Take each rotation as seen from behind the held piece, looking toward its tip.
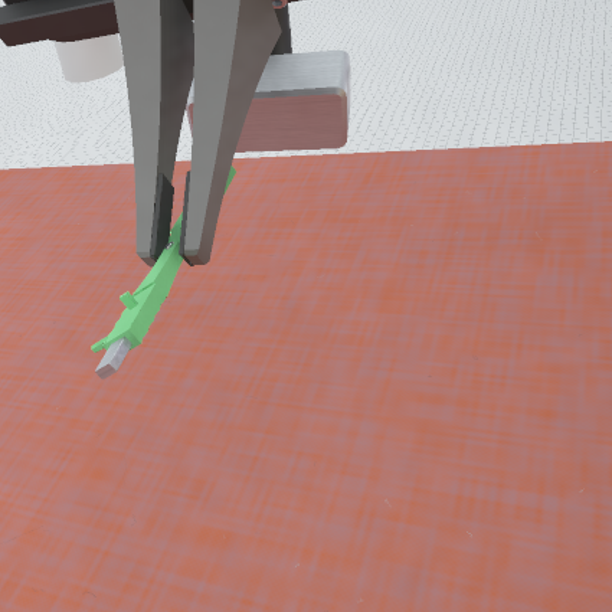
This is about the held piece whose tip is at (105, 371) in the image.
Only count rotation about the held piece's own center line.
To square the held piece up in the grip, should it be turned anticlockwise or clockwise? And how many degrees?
anticlockwise, 29°
